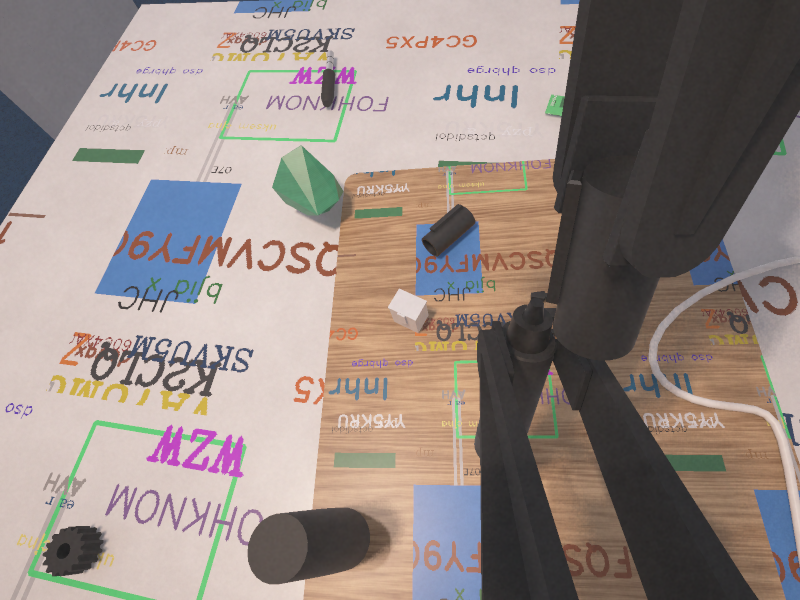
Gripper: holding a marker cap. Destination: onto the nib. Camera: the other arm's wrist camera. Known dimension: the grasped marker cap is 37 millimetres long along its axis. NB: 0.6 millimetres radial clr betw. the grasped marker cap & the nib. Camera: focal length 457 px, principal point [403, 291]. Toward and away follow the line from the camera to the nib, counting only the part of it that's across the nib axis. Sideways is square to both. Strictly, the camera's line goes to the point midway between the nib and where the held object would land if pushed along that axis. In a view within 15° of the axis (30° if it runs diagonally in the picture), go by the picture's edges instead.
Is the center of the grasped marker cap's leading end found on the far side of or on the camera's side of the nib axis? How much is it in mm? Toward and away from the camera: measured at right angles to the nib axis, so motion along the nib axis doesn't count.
19.8 mm to the camera's side

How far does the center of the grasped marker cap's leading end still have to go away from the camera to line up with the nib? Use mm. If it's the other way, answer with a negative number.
19.8

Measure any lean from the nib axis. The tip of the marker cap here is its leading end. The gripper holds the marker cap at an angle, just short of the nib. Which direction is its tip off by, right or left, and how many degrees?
Right, 4 degrees

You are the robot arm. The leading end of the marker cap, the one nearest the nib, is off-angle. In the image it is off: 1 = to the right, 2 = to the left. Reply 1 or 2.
1

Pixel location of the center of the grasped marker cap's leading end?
[593, 332]

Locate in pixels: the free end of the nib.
[536, 302]

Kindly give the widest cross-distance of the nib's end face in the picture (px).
14

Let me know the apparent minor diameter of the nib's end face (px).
9

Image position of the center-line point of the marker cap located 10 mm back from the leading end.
[602, 298]

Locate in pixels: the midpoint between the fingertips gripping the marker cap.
[615, 234]

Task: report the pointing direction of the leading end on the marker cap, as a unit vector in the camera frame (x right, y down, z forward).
[0.06, 0.76, 0.64]

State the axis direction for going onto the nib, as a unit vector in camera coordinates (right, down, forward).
[-0.01, 0.75, 0.66]

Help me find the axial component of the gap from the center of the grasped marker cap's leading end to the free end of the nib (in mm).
13.3

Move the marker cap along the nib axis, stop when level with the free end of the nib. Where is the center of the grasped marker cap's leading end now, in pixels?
[577, 370]

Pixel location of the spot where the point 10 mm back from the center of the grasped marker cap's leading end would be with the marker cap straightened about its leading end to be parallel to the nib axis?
[606, 298]

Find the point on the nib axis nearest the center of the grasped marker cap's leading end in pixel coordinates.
[547, 265]

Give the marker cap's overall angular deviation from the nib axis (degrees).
4
